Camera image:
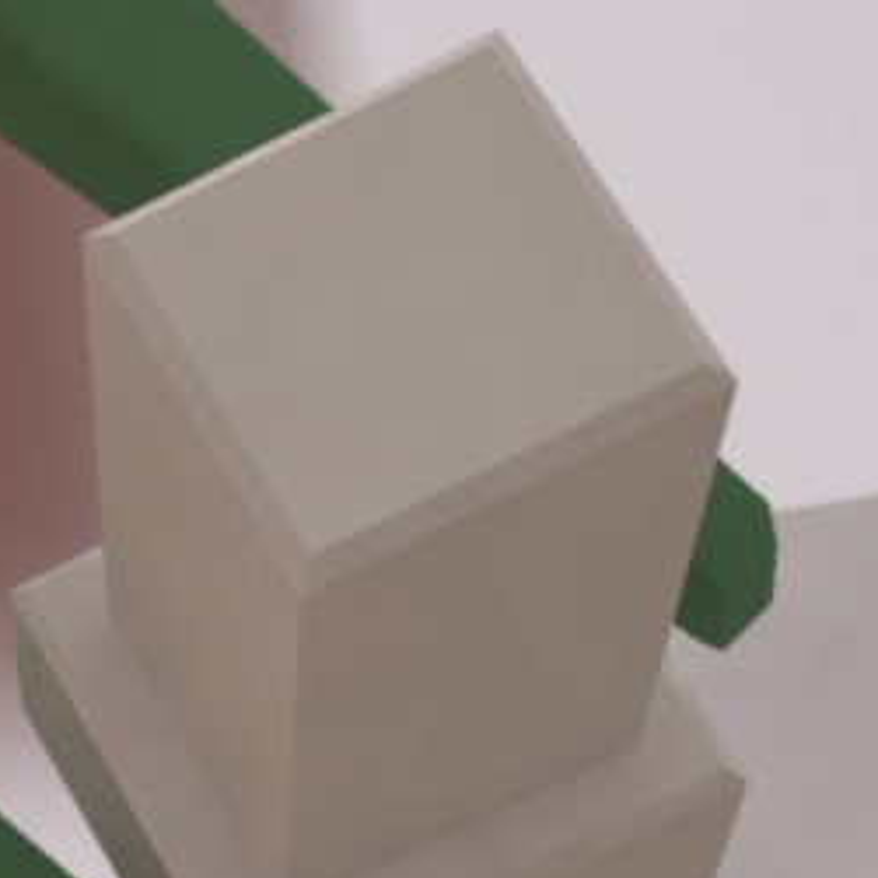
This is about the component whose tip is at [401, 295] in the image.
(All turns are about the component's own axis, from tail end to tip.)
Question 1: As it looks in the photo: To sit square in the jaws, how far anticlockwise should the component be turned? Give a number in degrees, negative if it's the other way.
19
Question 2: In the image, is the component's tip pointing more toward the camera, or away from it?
Toward
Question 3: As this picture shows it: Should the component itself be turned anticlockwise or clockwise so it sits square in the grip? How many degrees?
Anticlockwise, 19 degrees
